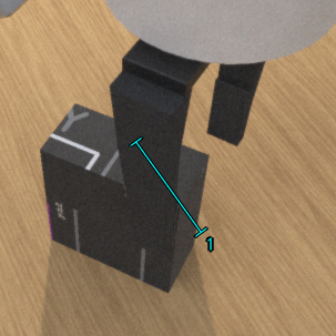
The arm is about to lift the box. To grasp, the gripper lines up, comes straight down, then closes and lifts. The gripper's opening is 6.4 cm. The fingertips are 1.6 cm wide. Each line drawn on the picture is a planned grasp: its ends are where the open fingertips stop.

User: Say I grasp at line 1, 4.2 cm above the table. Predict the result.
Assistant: It slips out as the fingers close.
